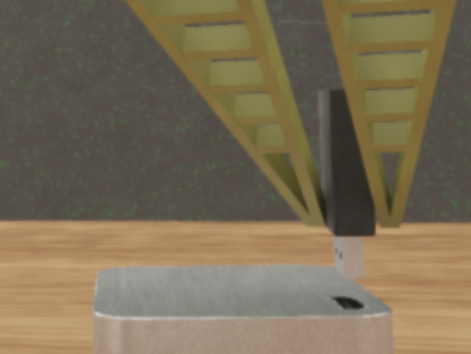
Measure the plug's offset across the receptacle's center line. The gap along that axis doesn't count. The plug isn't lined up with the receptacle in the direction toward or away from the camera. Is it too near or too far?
Too near

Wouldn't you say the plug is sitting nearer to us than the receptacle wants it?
Yes

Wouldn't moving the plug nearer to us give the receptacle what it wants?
No
